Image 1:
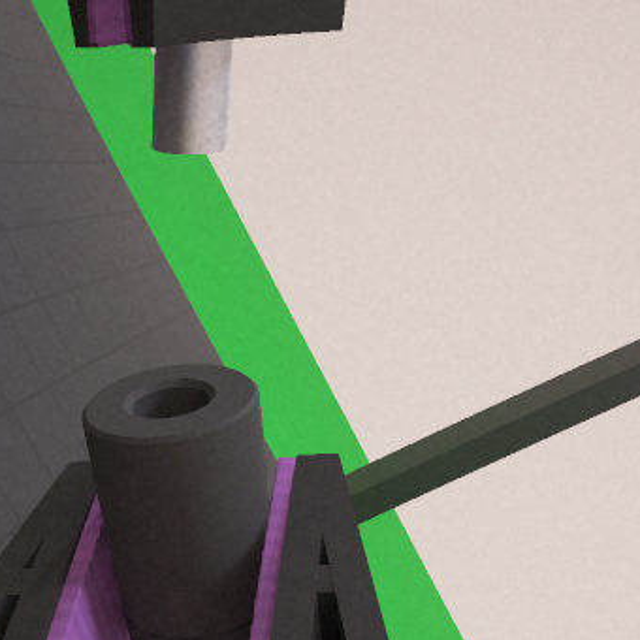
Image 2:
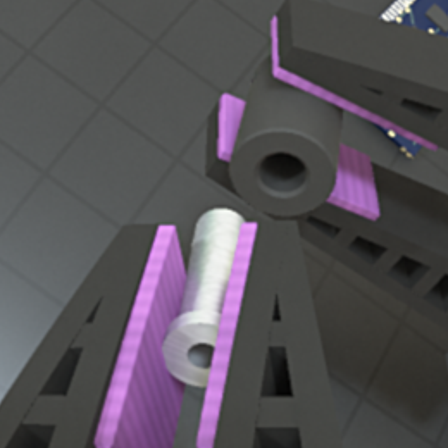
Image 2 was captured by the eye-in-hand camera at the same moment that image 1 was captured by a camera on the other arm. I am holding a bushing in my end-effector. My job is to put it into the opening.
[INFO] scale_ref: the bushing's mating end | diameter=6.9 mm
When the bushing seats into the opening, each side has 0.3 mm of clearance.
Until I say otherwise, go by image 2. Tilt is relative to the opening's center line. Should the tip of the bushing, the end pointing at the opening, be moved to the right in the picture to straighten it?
Yes

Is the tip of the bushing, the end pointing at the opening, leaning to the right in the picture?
No

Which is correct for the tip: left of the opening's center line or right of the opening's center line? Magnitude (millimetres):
6.6 mm left

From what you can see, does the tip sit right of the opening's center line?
no

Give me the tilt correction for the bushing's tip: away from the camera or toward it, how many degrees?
Toward the camera, 7°

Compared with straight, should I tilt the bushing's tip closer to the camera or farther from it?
Closer to the camera.

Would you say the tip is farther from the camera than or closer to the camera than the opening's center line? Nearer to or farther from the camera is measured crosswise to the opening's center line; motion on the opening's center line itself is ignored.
closer

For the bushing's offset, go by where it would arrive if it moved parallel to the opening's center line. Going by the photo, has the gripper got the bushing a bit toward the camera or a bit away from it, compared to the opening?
A bit toward the camera, 5.0 mm.
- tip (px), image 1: (189, 147)
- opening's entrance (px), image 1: (169, 397)
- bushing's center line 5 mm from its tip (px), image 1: (191, 93)
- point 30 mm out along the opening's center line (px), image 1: (130, 67)
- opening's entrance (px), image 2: (282, 175)
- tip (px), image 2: (222, 231)
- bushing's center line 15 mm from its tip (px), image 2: (211, 303)
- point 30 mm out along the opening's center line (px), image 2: (258, 314)
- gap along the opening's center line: 21.5 mm
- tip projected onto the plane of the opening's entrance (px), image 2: (244, 139)
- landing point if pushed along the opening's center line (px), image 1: (211, 362)

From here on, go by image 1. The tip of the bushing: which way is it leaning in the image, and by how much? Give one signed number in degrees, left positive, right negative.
7°

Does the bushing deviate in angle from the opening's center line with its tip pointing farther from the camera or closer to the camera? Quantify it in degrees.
2° farther
